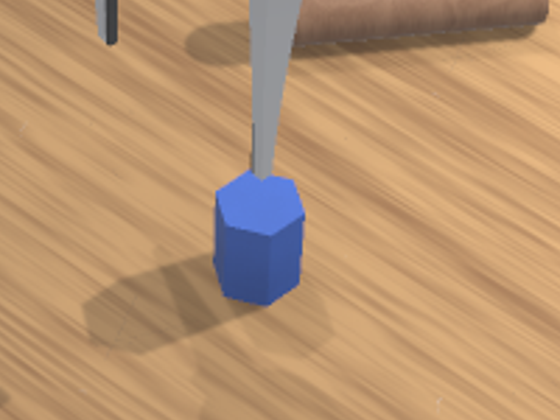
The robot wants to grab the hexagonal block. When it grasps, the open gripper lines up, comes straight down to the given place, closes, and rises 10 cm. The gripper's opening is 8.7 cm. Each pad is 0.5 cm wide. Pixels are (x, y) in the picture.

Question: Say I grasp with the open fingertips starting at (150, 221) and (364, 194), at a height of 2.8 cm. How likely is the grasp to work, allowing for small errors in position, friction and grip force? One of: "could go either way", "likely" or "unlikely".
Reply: could go either way
